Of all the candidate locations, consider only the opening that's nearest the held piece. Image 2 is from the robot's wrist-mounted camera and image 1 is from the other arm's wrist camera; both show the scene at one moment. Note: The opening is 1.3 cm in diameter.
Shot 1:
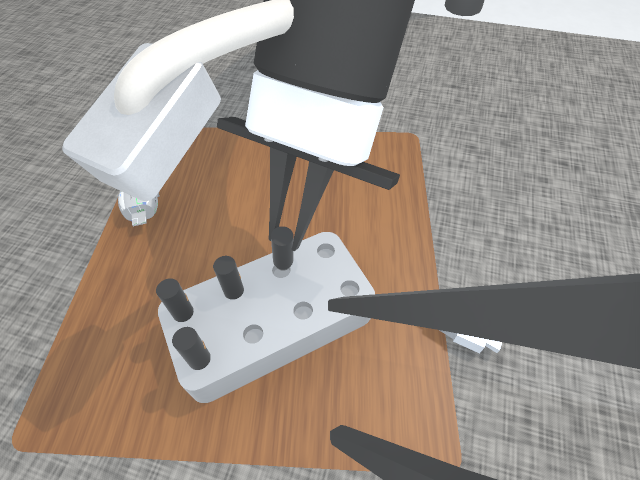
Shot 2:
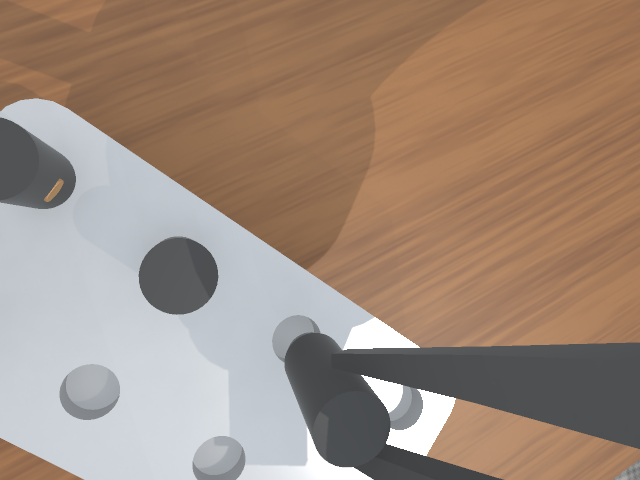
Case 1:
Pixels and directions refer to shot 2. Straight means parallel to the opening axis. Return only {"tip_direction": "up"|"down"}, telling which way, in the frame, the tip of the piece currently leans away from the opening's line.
{"tip_direction": "up"}

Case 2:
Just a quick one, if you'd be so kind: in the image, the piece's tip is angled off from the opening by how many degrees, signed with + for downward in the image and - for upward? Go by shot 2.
-6°

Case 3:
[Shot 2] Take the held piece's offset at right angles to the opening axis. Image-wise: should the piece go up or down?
Up

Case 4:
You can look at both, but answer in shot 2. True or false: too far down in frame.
True

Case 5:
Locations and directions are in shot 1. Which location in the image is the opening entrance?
x=281, y=269

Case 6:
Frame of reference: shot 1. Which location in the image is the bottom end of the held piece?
x=283, y=264

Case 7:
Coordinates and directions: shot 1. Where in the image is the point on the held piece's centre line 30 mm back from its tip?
x=282, y=243

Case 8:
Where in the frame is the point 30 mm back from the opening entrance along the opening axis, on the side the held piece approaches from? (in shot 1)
x=277, y=245

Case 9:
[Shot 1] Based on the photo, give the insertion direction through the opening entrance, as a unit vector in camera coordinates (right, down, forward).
[0.01, 0.58, 0.81]

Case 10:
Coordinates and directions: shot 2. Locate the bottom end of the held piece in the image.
x=307, y=351

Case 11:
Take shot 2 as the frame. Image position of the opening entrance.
x=297, y=340

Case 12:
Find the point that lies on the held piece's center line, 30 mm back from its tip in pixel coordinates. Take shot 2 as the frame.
x=337, y=404

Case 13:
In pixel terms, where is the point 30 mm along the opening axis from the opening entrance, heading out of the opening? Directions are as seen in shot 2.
x=331, y=370

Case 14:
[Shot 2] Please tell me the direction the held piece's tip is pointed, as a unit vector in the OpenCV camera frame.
[-0.21, -0.13, 0.97]

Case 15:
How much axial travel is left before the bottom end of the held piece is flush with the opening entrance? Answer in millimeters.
6.3 mm

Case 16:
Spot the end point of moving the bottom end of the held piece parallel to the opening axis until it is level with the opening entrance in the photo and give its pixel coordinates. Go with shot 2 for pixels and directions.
x=301, y=345

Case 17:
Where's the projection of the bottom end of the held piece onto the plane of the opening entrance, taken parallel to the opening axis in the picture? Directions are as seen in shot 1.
x=284, y=269

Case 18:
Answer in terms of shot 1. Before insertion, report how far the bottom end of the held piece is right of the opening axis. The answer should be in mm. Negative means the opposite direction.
+1.9

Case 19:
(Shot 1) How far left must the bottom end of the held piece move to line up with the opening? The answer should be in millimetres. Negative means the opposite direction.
+1.9
